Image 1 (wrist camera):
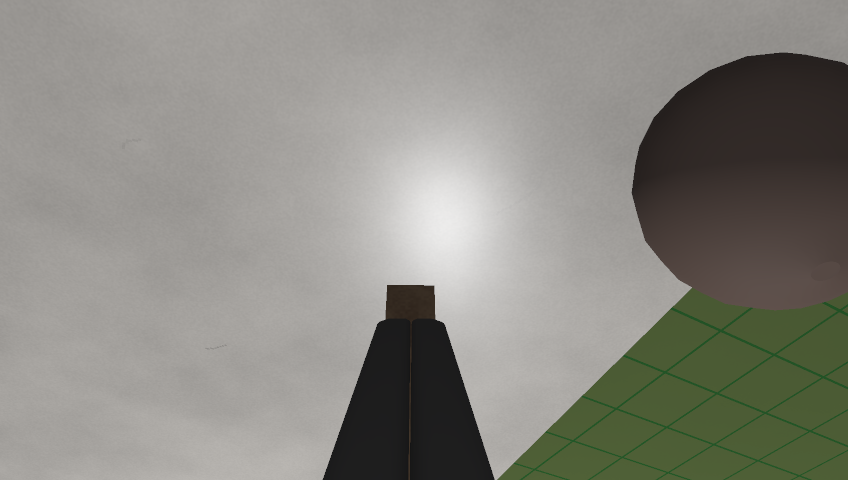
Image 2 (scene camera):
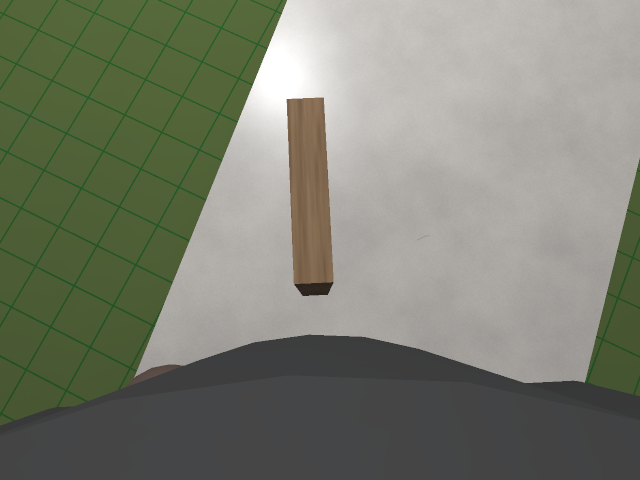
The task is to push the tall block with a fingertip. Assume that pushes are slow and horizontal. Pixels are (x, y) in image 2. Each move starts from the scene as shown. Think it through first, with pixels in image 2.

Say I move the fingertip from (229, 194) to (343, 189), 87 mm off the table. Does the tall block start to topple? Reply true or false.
Center of mass: (311, 215)
The push is 87 mm up, and the edge of the base is 7 mm past the center of mass.
Tipping takes table friction over about 0.1, and most tables have more.
Answer: true

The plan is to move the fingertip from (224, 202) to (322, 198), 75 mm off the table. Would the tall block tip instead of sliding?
Center of mass: (311, 215)
The push is 75 mm up, and the edge of the base is 7 mm past the center of mass.
Tipping takes table friction over about 0.1, and most tables have more.
Answer: Yes
